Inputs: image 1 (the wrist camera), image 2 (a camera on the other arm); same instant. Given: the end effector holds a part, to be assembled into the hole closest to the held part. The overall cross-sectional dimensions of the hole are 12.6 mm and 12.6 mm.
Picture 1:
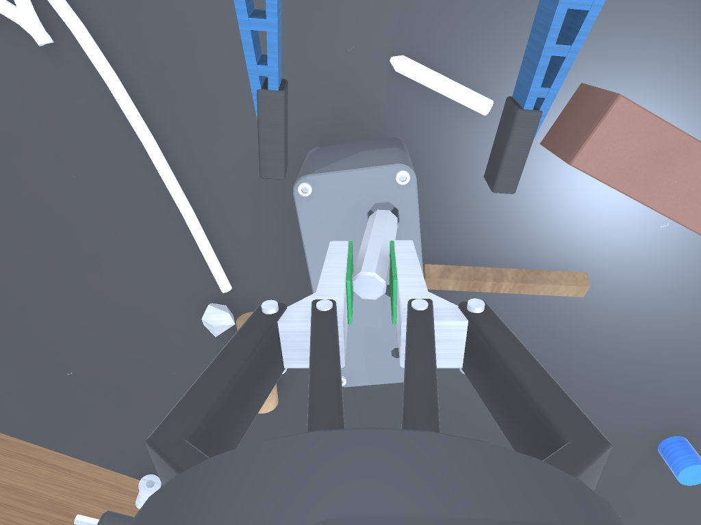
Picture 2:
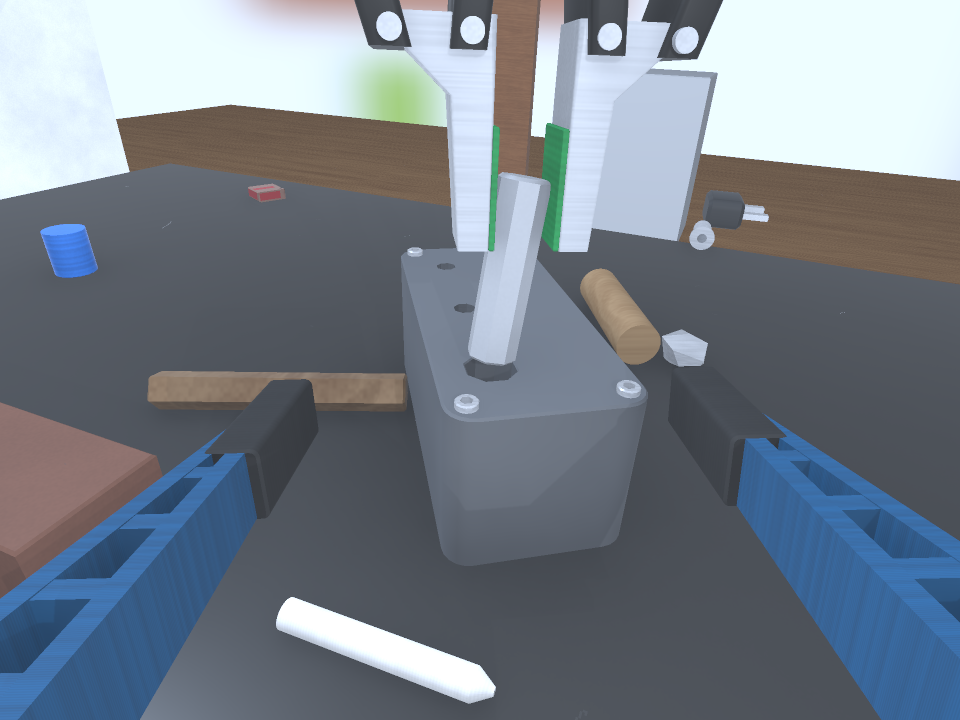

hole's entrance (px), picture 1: (383, 217)
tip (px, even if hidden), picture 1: (383, 221)
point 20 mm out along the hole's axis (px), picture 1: (385, 237)
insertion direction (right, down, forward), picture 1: [0.03, -0.46, 0.89]
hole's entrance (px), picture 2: (490, 367)
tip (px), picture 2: (490, 357)
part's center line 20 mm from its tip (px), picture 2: (505, 280)
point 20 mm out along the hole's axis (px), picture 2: (494, 294)
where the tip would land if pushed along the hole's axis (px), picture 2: (490, 365)
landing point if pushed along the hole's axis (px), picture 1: (383, 219)
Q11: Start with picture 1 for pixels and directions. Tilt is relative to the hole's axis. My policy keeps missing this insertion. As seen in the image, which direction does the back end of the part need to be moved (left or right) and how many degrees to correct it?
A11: Right, 9 degrees
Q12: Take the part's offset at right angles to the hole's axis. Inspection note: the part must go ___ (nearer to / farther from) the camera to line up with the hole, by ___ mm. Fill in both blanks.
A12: Nearer to, 0.7 mm
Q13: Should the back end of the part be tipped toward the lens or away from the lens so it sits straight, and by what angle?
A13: Toward the lens, 7°
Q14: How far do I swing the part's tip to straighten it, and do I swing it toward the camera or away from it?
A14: 7°, away from the camera
